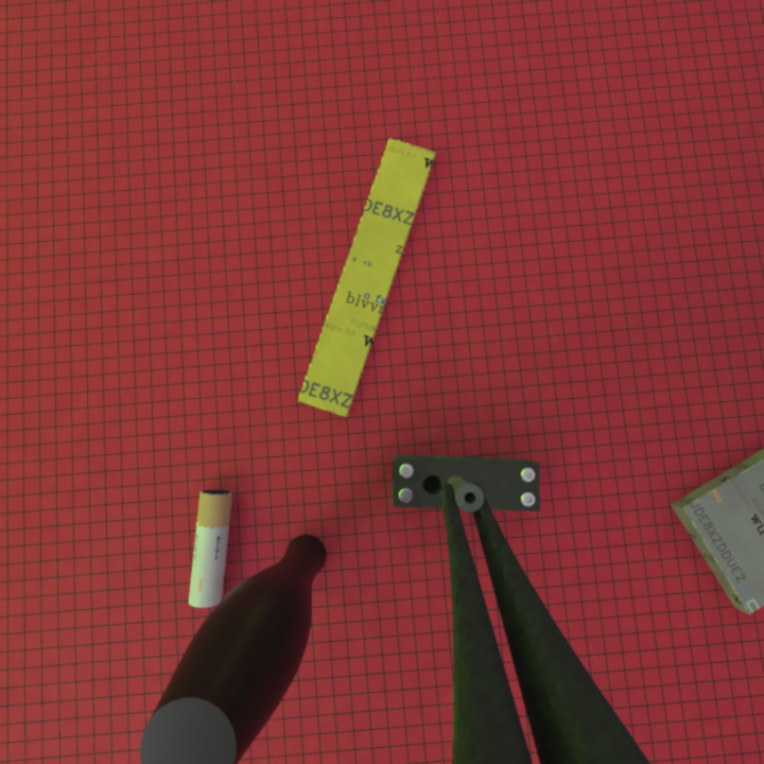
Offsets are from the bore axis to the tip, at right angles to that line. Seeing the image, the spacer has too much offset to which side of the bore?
The right
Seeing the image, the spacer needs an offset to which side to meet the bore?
The left
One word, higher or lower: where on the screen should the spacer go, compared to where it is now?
lower
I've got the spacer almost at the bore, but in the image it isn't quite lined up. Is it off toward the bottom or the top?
top
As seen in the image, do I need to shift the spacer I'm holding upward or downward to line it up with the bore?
downward
